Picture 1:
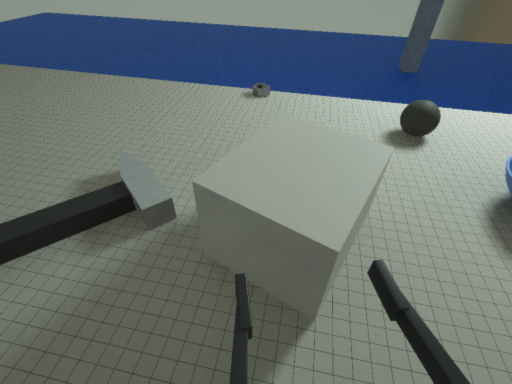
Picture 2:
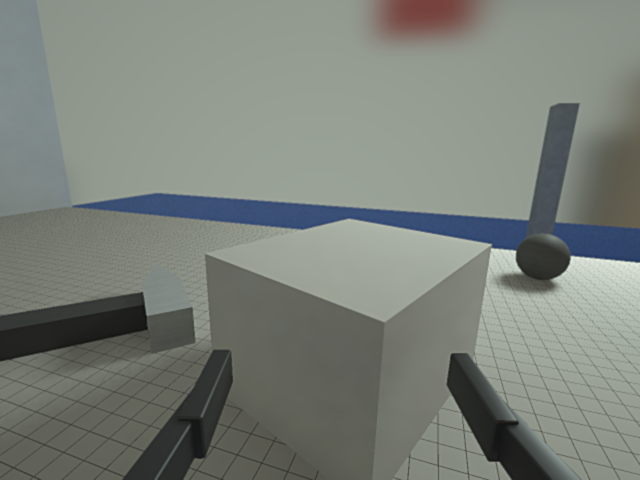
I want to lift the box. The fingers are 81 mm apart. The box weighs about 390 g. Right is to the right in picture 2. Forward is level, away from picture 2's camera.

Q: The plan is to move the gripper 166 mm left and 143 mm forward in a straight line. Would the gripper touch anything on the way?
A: Yes
